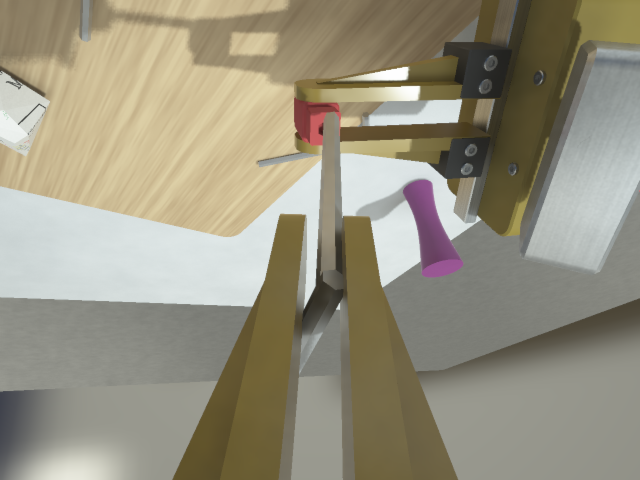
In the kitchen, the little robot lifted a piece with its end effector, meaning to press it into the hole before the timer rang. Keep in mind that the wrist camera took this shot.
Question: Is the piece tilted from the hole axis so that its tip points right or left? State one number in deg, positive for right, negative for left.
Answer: +14
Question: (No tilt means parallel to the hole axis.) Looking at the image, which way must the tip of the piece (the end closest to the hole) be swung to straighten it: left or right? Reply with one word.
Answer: left
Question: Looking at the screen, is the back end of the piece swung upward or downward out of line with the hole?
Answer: downward
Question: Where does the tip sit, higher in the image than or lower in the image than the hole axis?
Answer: higher
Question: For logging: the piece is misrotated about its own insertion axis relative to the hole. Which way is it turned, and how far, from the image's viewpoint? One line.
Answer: clockwise 19 degrees
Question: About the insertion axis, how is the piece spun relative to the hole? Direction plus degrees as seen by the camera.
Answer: CW 19°
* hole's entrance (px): (325, 129)
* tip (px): (331, 118)
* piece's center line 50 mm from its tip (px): (330, 195)
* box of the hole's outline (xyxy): [318, 121, 332, 136]
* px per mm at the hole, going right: 2.8
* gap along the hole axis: 8 mm
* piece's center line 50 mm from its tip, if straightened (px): (386, 180)
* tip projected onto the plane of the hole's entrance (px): (325, 111)
